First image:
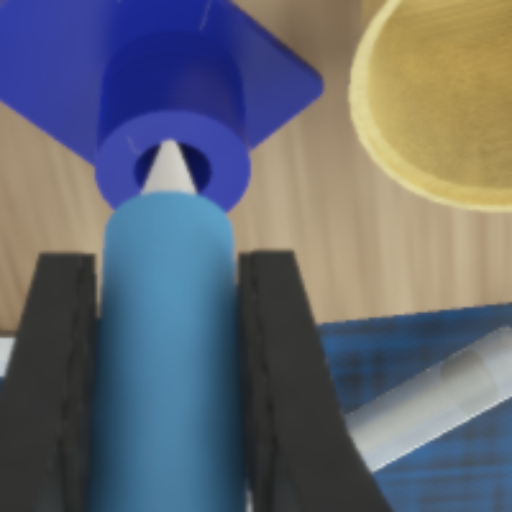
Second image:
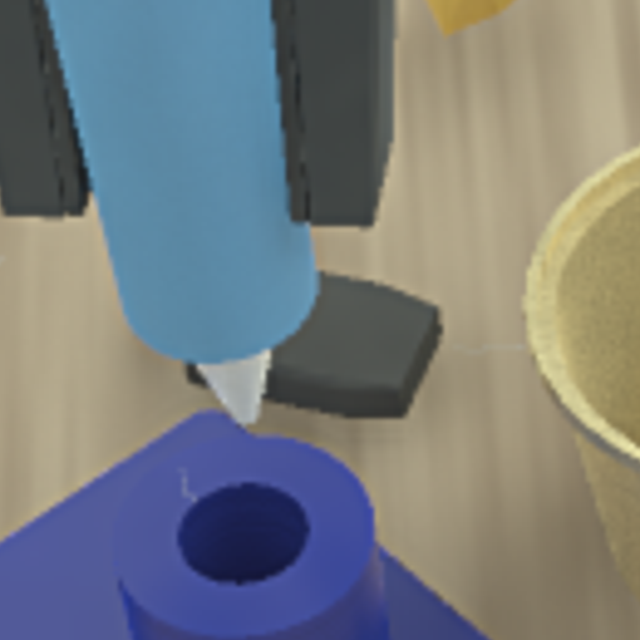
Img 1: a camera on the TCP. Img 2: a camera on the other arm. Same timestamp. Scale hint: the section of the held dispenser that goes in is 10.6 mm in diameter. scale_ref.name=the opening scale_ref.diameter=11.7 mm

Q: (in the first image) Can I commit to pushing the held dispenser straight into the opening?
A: Not yet. Tilt the held dispenser's tail end 3.0° toward the camera, pivoting on its leading end. Shift the held dispenser 9.4 mm away from the camera. Then slide it straight in.
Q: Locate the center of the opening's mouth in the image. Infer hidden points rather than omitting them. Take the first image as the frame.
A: x=172, y=172
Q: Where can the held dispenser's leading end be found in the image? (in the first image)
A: x=169, y=145
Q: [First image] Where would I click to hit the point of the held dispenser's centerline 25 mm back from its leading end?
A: x=168, y=286
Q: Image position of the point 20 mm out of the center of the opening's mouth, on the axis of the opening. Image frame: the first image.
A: x=173, y=272
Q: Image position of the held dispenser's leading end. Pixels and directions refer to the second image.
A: x=245, y=415
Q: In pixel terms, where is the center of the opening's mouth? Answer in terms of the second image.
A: x=243, y=533
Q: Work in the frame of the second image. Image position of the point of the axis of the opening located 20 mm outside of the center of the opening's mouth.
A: x=215, y=377
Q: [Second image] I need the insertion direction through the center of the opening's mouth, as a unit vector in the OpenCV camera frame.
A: [0.04, 0.57, 0.82]
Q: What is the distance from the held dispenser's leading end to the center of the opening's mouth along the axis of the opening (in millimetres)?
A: 5.0
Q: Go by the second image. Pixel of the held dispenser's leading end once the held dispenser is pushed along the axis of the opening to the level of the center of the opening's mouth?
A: x=252, y=453
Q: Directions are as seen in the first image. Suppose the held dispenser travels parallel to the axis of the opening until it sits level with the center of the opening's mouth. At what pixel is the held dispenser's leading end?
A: x=169, y=123
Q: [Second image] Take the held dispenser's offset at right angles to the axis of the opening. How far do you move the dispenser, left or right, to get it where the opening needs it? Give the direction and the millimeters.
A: 2.0 mm left
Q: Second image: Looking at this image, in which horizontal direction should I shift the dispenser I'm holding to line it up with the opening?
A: To the left.
